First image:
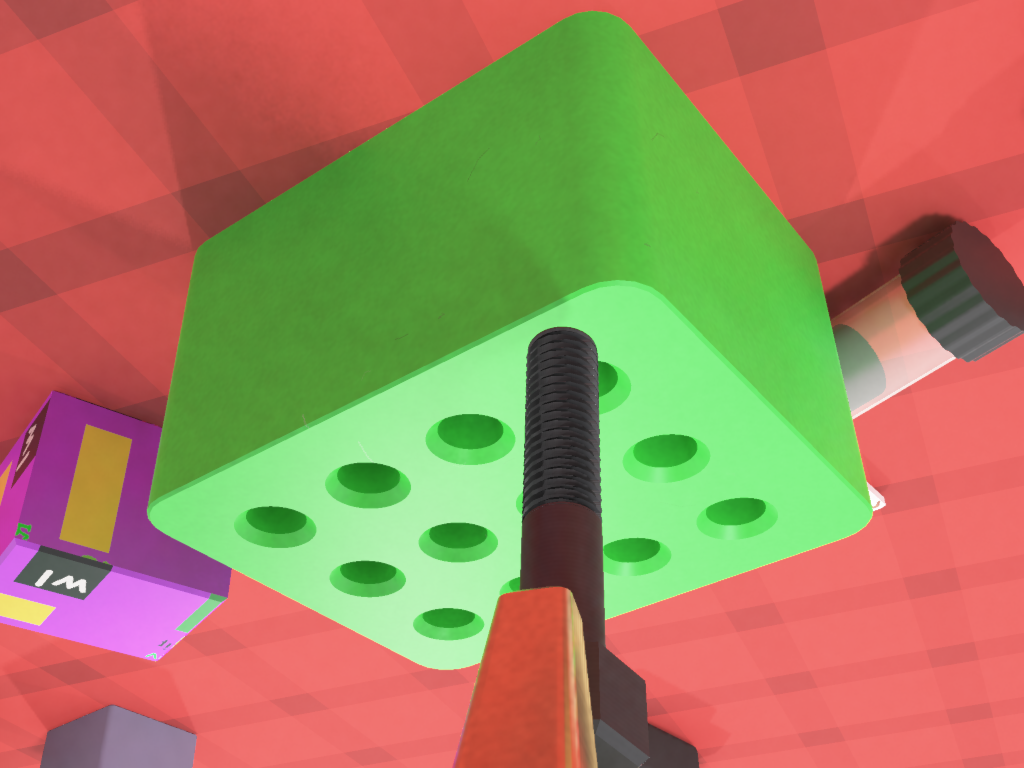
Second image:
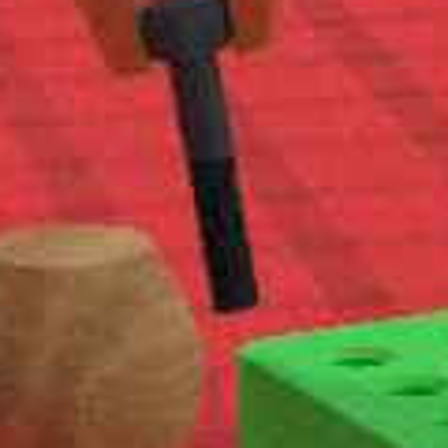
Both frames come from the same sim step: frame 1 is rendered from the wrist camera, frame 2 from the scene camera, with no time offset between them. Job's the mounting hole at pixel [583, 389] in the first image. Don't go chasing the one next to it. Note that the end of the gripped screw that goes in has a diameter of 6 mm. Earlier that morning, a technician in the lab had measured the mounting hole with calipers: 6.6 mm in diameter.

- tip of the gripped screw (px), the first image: [562, 350]
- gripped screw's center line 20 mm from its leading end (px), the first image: [561, 543]
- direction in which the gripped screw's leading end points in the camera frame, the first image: [0.03, -0.70, 0.71]
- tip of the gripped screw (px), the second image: [236, 305]
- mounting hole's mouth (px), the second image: [359, 356]
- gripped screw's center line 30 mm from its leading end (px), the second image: [192, 60]
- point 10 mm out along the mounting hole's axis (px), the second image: [358, 273]
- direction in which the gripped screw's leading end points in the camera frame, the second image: [0.22, 0.93, 0.29]
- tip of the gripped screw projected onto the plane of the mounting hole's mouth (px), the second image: [237, 358]
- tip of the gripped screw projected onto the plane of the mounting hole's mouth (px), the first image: [559, 292]
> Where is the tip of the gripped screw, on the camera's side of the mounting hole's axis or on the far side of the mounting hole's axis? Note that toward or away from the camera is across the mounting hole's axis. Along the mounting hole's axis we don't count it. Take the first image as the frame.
camera's side
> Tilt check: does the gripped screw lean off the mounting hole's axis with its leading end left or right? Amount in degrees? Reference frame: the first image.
right, 2.1°
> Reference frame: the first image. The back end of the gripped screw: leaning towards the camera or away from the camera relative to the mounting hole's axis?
towards
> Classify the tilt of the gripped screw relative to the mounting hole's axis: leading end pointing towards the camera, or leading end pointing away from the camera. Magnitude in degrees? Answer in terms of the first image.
away, 8.0°
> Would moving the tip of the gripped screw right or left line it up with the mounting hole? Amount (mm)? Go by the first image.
right, 1.7 mm
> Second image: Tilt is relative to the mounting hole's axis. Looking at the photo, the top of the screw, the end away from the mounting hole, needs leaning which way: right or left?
right
